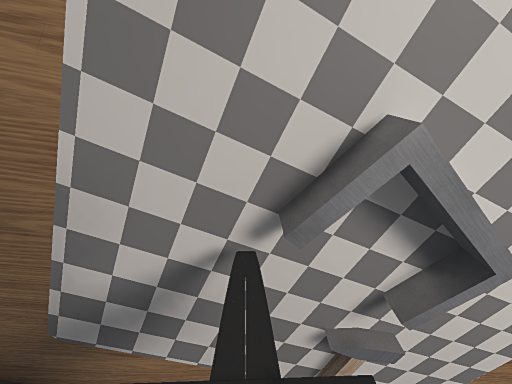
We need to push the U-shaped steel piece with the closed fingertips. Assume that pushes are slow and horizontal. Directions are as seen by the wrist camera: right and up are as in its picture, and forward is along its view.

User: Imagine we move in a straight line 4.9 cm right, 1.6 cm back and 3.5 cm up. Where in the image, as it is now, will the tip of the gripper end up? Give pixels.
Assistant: (318, 206)

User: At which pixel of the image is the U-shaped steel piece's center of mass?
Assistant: (420, 228)

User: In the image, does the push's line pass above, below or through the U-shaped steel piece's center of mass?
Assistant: Above it

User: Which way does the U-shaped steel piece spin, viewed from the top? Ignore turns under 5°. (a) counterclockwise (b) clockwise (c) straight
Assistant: b
